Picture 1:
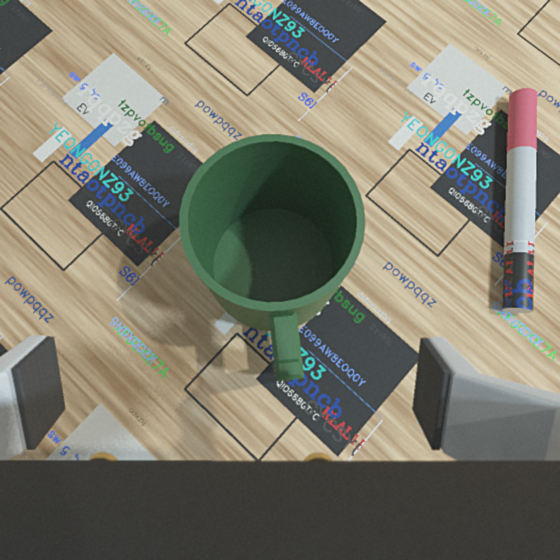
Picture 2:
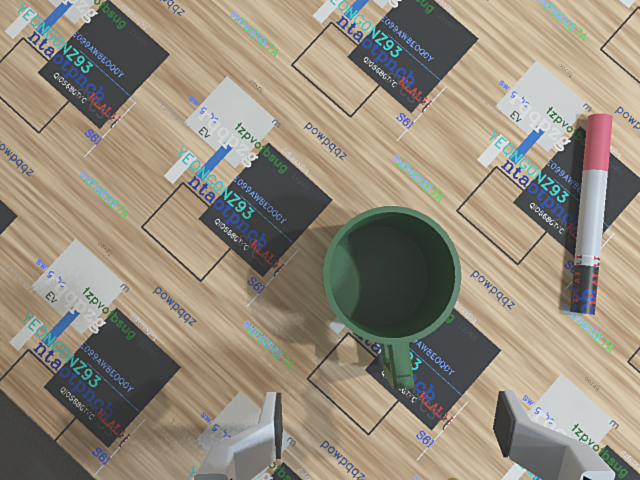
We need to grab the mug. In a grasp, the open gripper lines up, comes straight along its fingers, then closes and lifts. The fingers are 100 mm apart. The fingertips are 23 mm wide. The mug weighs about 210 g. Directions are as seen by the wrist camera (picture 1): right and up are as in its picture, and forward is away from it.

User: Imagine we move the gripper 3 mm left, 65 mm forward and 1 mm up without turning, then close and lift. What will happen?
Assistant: It's held firmly, and lifts cleanly.

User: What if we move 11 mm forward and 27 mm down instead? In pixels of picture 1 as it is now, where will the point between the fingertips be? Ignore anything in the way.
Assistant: (242, 455)

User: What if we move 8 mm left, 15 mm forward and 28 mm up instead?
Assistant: (217, 274)

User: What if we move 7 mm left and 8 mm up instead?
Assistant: (215, 345)

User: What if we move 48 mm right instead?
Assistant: (407, 373)

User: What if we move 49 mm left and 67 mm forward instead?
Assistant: (138, 341)
